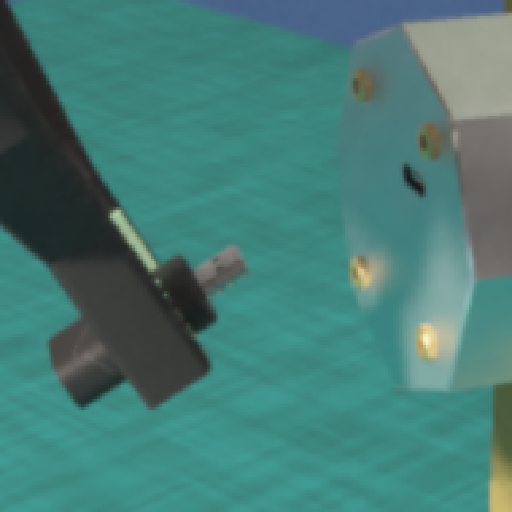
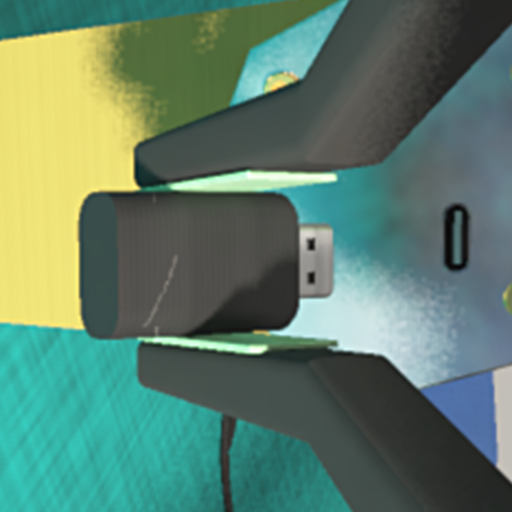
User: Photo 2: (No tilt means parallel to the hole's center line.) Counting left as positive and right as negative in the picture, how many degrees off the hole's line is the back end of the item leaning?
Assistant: 31°

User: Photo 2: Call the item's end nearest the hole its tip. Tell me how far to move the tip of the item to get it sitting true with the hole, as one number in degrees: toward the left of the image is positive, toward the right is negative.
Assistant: 31°

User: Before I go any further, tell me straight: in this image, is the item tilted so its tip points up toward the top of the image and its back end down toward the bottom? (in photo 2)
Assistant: No

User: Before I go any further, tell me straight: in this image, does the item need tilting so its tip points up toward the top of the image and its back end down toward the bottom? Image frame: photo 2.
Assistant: Yes

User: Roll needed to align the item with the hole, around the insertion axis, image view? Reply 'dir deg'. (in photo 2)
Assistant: cw 5

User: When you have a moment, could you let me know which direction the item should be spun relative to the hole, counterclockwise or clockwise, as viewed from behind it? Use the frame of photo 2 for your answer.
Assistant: Clockwise

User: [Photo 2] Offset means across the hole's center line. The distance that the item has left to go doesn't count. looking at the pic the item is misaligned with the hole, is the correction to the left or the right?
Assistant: to the right

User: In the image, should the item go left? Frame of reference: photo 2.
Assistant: No
